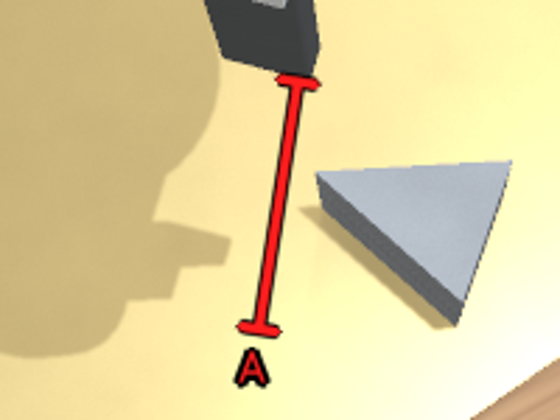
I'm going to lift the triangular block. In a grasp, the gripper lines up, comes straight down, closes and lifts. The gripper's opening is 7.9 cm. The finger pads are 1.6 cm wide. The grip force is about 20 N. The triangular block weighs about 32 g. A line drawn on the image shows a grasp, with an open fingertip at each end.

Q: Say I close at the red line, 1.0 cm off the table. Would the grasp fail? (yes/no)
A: yes
